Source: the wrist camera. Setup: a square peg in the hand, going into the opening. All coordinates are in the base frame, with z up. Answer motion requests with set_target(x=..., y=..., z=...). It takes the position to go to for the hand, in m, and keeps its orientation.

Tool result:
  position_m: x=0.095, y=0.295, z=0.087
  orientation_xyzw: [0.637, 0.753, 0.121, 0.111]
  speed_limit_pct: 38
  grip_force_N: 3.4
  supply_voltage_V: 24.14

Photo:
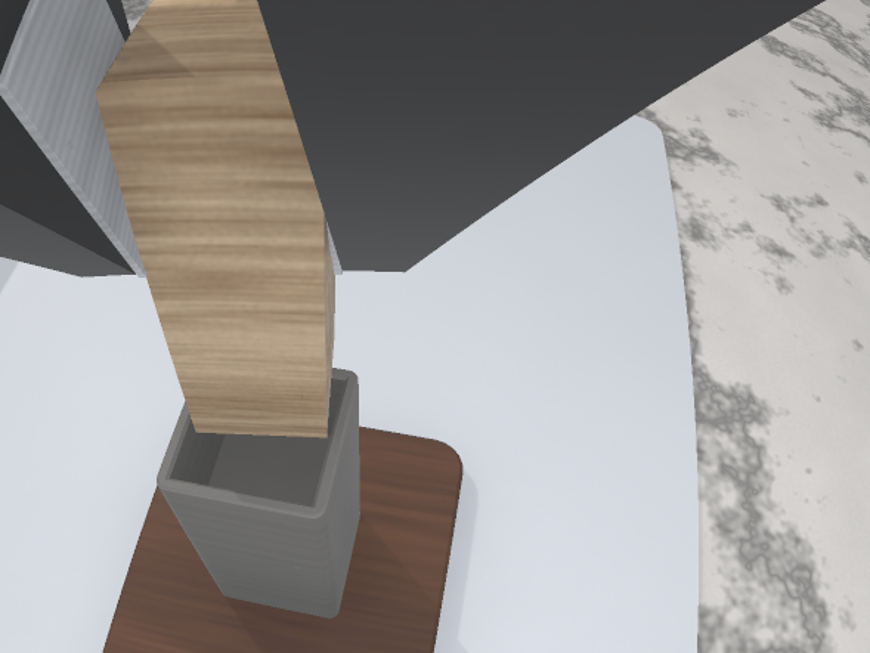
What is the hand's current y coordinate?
0.295 m
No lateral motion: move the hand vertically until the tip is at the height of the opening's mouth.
set_target(x=0.095, y=0.295, z=0.085)
